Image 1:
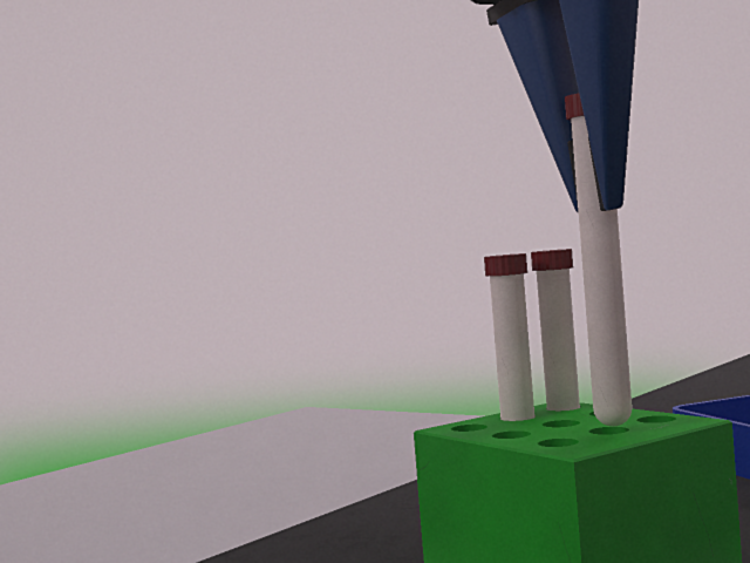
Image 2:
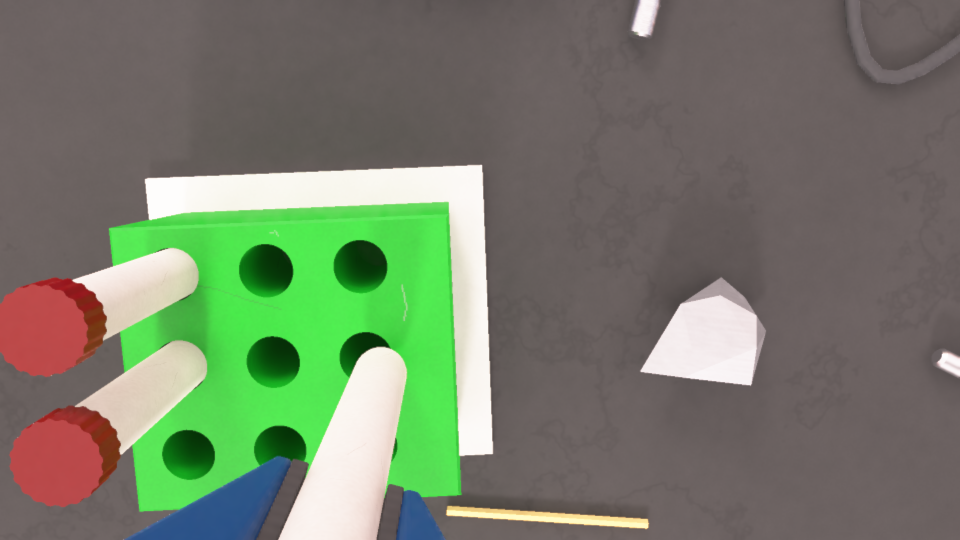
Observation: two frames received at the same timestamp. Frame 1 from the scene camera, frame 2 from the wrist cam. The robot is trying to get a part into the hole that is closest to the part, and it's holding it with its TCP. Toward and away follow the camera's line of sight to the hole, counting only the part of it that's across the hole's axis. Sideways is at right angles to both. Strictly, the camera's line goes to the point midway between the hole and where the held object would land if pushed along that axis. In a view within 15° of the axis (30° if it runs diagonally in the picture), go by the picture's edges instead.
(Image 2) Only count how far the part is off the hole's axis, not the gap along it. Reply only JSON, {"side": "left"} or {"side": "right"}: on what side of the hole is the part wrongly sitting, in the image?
{"side": "right"}
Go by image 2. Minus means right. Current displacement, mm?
-4 mm
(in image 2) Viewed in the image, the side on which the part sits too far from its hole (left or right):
Right
